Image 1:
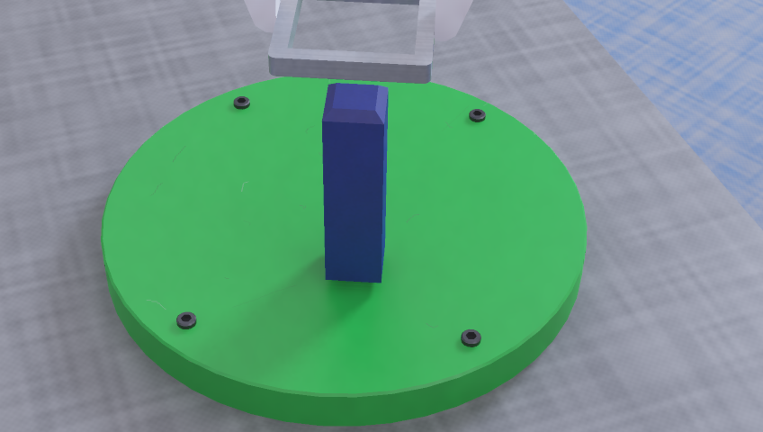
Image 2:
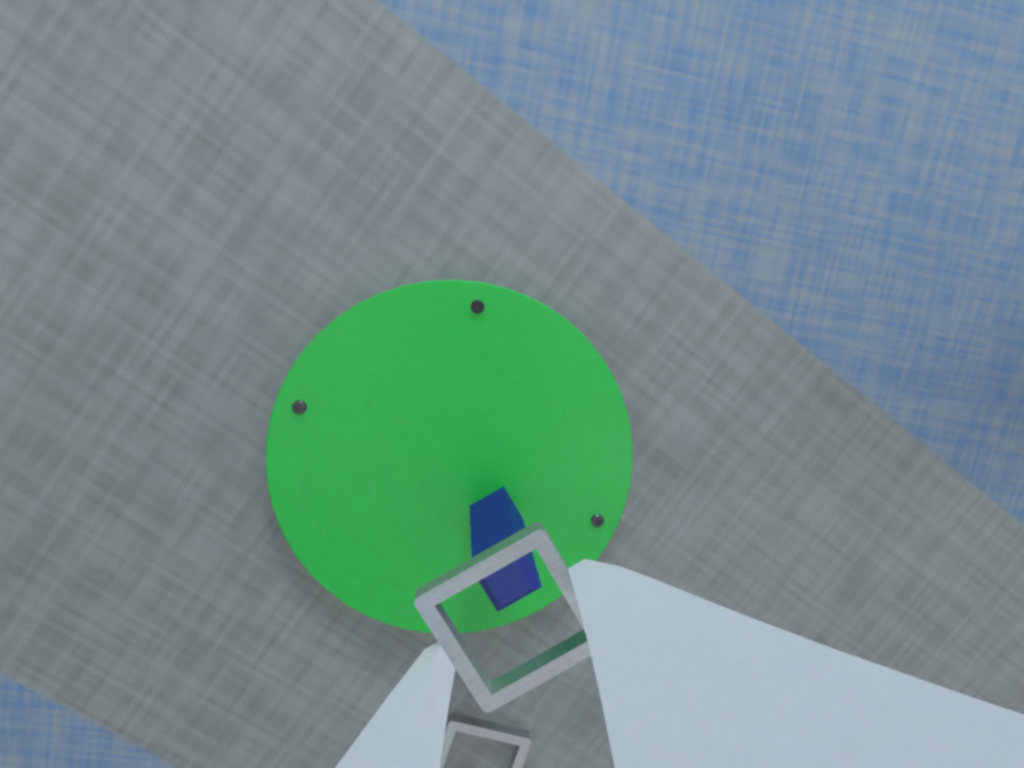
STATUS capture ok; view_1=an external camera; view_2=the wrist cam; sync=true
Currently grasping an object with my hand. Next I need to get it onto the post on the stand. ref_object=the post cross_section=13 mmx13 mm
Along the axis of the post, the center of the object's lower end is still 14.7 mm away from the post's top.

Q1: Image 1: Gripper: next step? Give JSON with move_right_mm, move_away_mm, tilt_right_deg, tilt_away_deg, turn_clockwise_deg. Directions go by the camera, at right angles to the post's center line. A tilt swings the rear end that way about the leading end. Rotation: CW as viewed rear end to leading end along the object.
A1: {"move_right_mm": -0.1, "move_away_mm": -0.9, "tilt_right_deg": 0, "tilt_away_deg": 0, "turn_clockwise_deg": 0}

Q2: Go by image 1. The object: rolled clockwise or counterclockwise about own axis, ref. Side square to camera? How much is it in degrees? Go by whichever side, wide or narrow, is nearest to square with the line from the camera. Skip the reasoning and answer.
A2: clockwise, 5 deg

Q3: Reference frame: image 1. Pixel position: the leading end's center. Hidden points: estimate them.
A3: [356, 35]

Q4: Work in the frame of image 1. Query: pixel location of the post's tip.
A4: [355, 96]

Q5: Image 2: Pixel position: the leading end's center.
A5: [511, 611]

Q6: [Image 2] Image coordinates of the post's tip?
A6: [508, 583]

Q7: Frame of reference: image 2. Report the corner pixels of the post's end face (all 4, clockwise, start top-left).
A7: [483, 577], [515, 559], [532, 588], [501, 606]

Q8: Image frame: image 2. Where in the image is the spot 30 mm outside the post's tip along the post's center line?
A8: [520, 656]

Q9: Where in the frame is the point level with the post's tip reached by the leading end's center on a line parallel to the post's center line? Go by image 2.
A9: [506, 580]

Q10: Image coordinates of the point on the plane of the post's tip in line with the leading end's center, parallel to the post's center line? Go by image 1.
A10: [356, 94]

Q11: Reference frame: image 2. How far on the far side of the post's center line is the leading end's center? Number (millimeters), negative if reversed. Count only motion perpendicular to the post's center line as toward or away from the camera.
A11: -1

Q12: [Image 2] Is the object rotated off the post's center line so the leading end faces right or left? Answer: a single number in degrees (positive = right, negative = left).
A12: 0

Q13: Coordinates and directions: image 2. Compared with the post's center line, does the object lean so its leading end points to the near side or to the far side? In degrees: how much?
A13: 0 deg
